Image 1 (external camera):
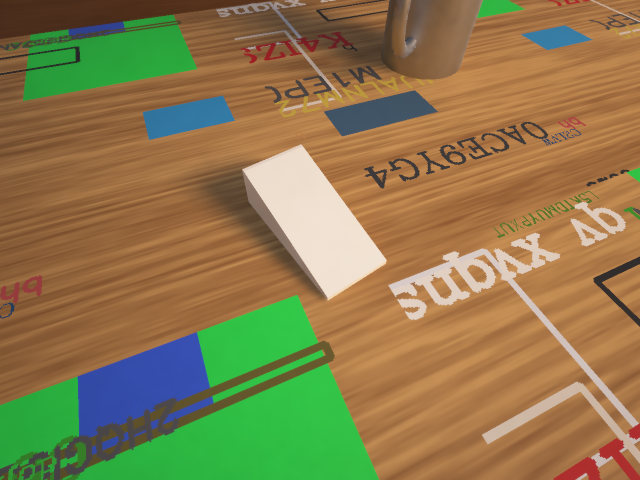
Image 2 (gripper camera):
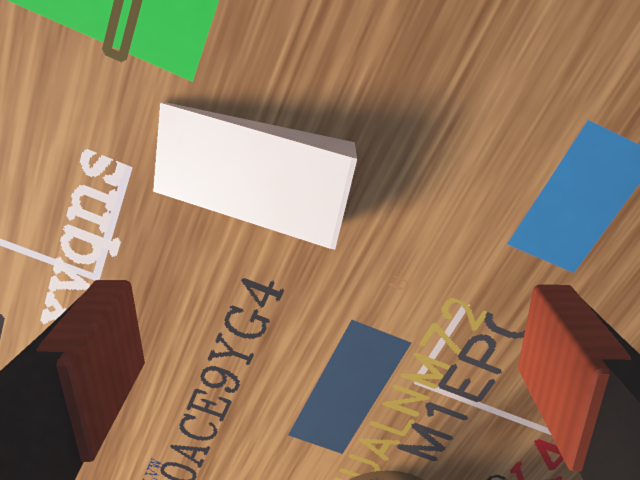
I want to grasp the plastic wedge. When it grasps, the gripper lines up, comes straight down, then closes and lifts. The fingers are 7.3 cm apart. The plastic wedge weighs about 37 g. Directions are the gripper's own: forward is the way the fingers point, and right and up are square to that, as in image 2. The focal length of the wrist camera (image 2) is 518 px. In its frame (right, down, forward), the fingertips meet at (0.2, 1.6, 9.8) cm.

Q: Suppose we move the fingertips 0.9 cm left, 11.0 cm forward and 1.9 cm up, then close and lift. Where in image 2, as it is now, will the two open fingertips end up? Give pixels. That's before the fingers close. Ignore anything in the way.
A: (210, 112) and (408, 112)

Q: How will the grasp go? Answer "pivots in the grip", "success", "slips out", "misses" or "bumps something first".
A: slips out

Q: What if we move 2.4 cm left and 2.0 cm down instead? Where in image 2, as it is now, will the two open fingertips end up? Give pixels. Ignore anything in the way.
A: (39, 403) and (391, 409)

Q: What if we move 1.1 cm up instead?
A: (130, 273) and (534, 277)

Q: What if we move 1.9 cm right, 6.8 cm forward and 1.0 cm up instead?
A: (274, 171) and (518, 172)
